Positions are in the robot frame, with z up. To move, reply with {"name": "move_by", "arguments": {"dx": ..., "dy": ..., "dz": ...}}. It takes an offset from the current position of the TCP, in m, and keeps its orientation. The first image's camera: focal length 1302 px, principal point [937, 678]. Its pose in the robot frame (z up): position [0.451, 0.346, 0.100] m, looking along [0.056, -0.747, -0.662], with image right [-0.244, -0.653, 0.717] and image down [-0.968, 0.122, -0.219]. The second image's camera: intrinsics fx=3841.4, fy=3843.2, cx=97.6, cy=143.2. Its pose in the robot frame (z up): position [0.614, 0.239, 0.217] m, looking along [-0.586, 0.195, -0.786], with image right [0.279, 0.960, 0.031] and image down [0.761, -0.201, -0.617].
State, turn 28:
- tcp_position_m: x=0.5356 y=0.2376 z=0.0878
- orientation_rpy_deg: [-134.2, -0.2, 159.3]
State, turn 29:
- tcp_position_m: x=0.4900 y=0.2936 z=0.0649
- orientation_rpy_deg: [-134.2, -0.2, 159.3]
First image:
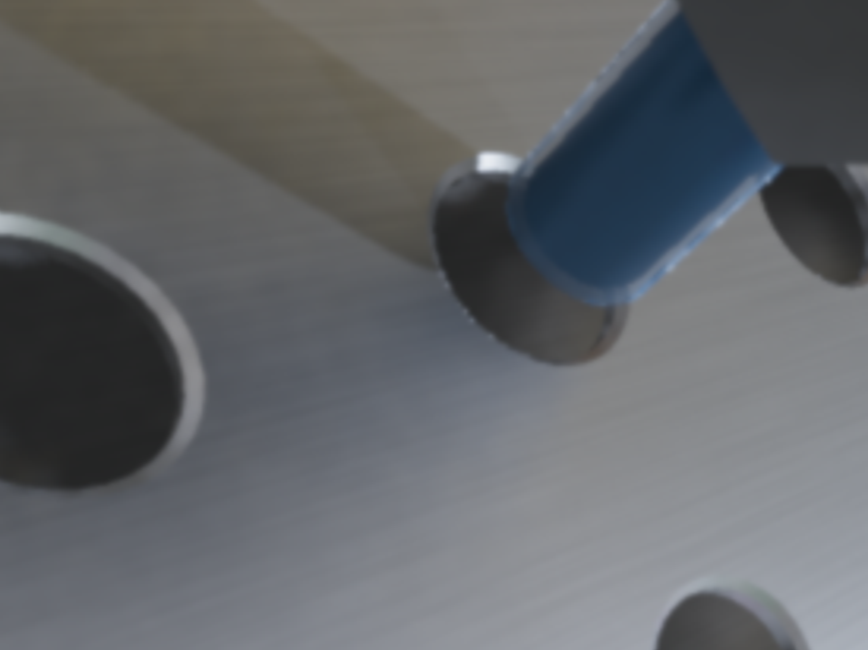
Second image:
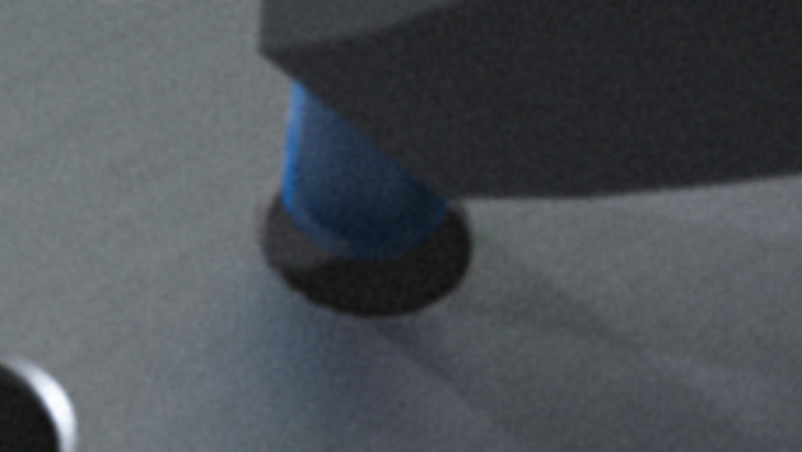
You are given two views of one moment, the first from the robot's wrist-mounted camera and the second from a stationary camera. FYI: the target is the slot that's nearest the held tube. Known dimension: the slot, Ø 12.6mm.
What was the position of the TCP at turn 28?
x=0.5356 y=0.2376 z=0.0878
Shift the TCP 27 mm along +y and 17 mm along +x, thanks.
{"name": "move_by", "arguments": {"dx": 0.0170, "dy": 0.0270, "dz": 0.0000}}
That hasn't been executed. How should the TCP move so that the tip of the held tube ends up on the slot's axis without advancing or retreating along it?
{"name": "move_by", "arguments": {"dx": 0.0001, "dy": 0.0007, "dz": 0.0000}}
